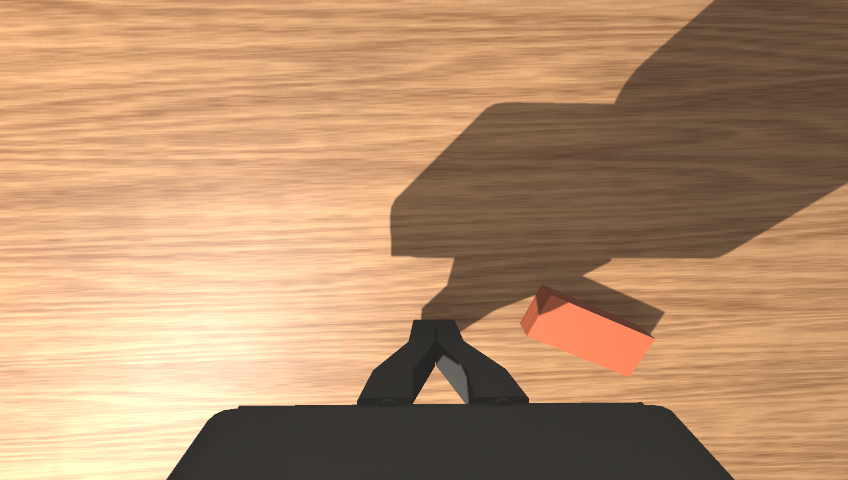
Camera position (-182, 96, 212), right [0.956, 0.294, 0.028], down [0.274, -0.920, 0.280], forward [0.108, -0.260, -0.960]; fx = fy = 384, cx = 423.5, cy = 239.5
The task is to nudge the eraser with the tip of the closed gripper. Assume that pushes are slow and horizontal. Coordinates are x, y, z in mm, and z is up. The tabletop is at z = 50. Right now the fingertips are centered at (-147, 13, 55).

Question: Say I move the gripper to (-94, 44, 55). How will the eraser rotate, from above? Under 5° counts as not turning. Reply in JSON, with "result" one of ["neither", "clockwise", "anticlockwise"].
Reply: {"result": "clockwise"}
